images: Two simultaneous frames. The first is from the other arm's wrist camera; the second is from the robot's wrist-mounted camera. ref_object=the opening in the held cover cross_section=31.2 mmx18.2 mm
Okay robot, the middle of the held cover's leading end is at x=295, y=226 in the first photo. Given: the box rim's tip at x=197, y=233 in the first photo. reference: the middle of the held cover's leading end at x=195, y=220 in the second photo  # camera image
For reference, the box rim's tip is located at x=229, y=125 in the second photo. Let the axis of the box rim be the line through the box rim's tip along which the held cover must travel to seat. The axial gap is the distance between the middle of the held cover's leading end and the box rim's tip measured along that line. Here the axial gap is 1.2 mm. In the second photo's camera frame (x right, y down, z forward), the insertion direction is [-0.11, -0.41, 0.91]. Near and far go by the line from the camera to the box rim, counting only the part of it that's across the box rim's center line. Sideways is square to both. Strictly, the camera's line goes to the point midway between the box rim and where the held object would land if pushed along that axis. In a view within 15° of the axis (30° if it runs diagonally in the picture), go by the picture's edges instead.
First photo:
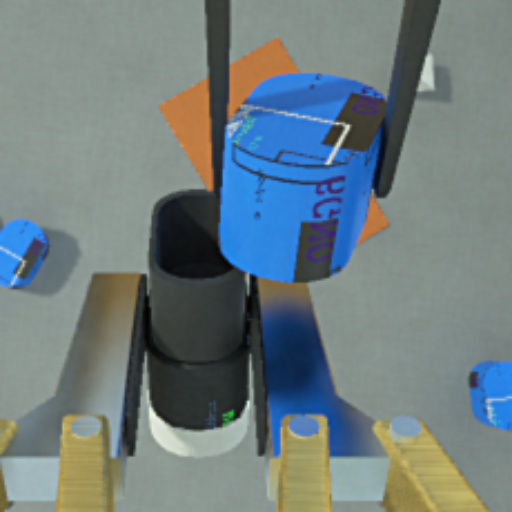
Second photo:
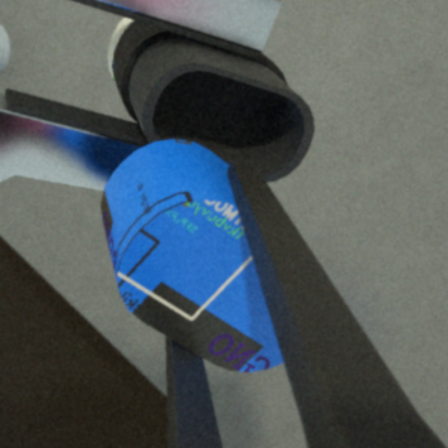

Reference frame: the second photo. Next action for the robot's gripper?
Tilt the held cover's rear end 4° closer to the camera, pivoting on its leading end. Twist it 20° counterclockwise, as seen from its rear end. Move the held cover 13 mm right and 12 mm closer to the camera. Then slide it straight on.
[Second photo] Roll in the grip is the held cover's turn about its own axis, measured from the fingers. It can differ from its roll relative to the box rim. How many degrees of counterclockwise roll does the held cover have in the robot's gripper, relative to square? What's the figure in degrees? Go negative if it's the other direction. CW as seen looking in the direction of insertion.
-20
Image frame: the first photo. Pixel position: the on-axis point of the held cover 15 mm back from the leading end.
x=305, y=151
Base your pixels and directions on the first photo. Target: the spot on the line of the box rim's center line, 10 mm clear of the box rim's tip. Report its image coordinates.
x=197, y=186
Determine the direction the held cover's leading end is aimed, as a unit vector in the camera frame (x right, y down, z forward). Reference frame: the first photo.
[-0.04, 0.78, 0.62]
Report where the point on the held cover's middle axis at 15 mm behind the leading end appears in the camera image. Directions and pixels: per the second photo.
x=217, y=267
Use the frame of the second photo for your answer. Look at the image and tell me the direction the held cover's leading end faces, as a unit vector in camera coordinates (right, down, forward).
[-0.14, -0.46, 0.88]
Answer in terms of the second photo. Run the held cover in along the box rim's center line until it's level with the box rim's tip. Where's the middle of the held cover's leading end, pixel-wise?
x=194, y=217
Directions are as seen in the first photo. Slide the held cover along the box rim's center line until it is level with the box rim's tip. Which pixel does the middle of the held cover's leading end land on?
x=295, y=232
